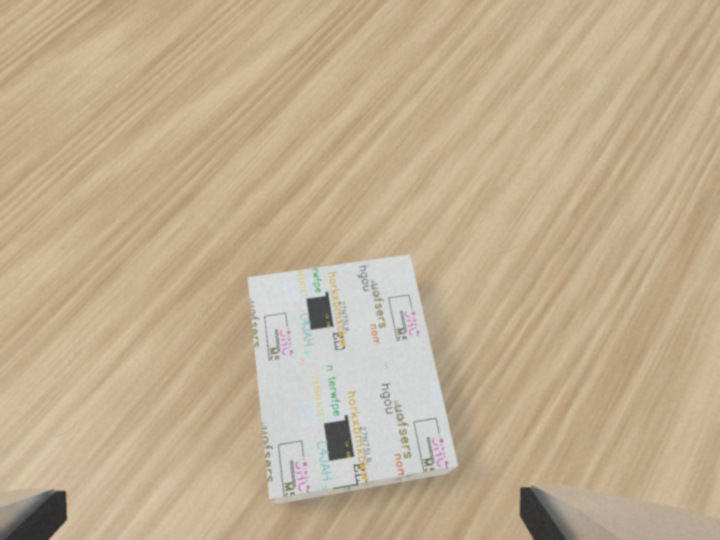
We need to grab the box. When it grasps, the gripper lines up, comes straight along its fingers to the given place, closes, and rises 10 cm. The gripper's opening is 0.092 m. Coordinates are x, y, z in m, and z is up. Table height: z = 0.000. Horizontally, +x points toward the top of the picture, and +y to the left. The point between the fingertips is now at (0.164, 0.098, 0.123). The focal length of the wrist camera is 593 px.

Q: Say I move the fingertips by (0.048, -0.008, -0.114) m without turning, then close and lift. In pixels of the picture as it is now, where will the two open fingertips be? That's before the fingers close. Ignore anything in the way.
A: (228, 395) and (450, 394)

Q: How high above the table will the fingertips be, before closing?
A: 0.009 m

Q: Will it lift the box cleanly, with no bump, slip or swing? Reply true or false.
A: true
